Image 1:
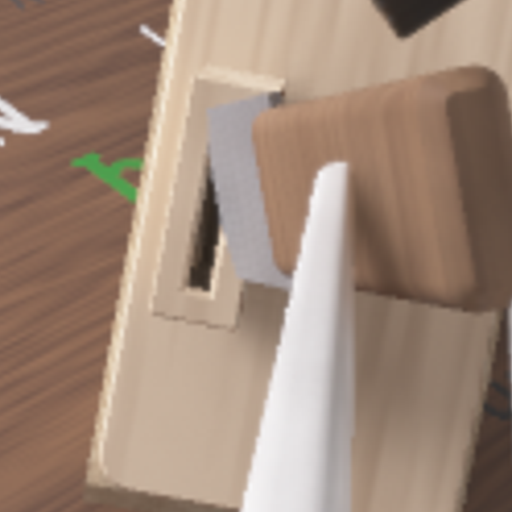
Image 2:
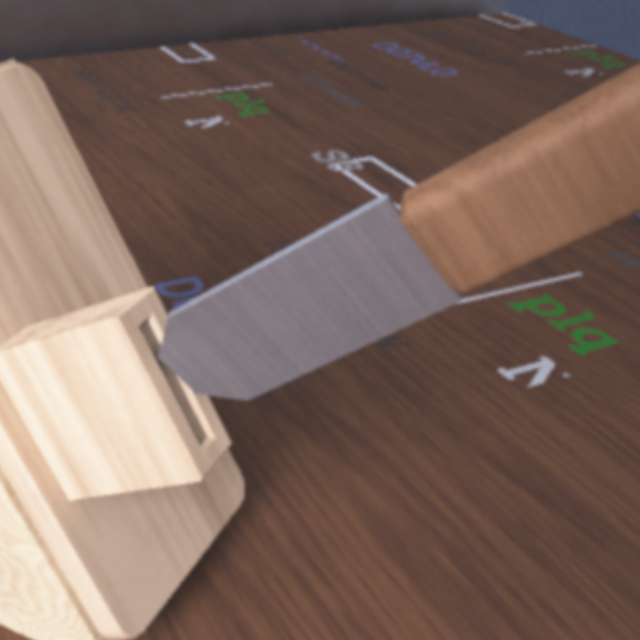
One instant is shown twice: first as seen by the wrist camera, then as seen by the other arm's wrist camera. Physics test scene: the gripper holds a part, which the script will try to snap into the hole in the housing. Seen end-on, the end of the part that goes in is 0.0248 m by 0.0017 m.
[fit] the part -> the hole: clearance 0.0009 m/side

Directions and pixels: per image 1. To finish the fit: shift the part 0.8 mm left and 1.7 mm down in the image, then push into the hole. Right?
No. Swing the part's back end 13° left and 6° down in the image, pivoting on its tip. Twist it 21° clockwise, as seen from its back end. Then make that move, and slide it straight in.

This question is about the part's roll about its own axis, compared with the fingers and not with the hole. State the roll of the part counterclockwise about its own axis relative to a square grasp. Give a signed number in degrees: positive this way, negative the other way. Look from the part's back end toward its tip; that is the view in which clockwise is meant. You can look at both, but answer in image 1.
8
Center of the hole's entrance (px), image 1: [213, 203]
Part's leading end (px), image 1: [218, 192]
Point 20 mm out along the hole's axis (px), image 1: [205, 218]
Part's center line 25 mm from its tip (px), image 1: [249, 192]
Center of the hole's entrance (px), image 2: [178, 383]
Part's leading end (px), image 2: [177, 374]
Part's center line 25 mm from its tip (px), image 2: [283, 320]
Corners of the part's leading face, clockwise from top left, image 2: [158, 354], [196, 390], [195, 393], [158, 357]
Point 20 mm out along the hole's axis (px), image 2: [260, 364]
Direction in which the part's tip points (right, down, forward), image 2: [-0.79, 0.39, 0.48]
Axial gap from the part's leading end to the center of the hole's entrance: 0.6 mm
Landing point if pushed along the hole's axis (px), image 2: [175, 374]
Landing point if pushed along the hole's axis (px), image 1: [219, 192]

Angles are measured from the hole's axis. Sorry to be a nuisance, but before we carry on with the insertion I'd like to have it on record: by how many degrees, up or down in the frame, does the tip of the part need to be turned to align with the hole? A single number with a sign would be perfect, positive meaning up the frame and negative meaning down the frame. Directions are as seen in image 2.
+12°

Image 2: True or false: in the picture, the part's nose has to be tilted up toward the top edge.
True

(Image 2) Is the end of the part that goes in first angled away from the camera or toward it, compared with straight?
toward

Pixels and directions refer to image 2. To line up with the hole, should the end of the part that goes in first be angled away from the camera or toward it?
away

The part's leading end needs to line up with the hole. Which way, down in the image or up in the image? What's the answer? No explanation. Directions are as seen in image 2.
Down
